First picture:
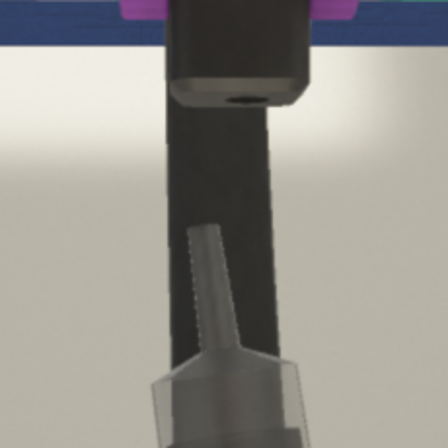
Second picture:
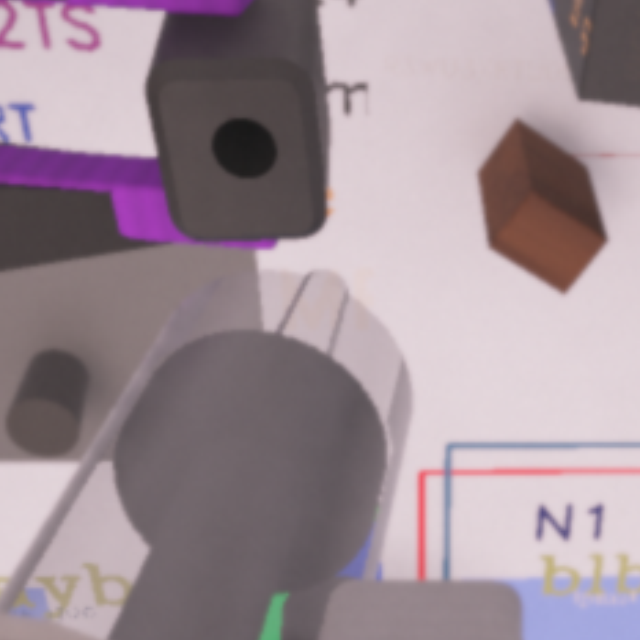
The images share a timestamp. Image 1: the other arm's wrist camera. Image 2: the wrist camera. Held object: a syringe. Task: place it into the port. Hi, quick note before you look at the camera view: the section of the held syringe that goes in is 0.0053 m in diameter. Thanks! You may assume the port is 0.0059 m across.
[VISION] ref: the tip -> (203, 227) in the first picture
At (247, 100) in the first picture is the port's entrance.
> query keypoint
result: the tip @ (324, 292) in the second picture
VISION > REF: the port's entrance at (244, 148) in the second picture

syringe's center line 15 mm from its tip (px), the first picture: (219, 339)
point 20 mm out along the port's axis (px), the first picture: (248, 254)
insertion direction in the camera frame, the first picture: [0.00, -0.99, 0.12]
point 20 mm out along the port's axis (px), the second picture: (229, 256)
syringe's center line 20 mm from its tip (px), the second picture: (283, 396)
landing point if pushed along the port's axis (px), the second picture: (327, 203)
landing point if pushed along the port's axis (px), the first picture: (203, 108)
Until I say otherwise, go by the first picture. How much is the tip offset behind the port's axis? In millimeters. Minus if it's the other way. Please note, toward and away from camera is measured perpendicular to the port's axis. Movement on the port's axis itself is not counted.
+6.8
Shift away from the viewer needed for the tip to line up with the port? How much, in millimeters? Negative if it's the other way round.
-6.8
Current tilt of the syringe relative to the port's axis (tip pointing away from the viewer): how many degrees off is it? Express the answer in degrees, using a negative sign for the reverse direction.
+6.9
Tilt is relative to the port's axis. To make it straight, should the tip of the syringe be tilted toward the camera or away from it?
The tip should be tilted 6.9° toward the camera.
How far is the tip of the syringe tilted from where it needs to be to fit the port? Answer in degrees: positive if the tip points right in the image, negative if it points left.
-8.1°
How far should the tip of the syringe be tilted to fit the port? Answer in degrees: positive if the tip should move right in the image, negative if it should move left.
+8.1°
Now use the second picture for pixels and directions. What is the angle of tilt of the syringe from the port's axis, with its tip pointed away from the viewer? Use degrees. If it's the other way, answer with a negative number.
+6.4
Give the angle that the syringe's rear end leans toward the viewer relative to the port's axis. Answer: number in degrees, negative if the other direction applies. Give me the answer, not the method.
+6.4
